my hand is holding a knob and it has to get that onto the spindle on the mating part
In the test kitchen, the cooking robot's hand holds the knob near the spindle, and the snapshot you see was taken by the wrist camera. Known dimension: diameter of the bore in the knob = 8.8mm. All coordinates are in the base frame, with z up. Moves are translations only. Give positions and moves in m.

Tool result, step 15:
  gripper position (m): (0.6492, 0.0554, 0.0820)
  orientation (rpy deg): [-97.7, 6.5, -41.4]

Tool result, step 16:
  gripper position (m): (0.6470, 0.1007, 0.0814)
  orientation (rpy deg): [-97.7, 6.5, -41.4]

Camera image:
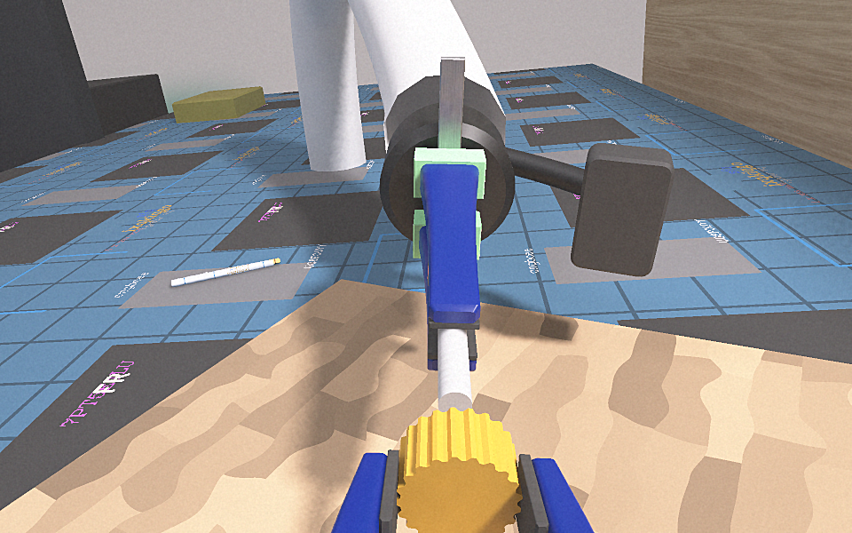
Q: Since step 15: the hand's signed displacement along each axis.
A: (-0.0022, 0.0453, -0.0006)
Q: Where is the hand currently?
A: (0.6470, 0.1007, 0.0814)
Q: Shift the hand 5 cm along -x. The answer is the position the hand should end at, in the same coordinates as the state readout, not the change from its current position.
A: (0.5970, 0.1007, 0.0814)
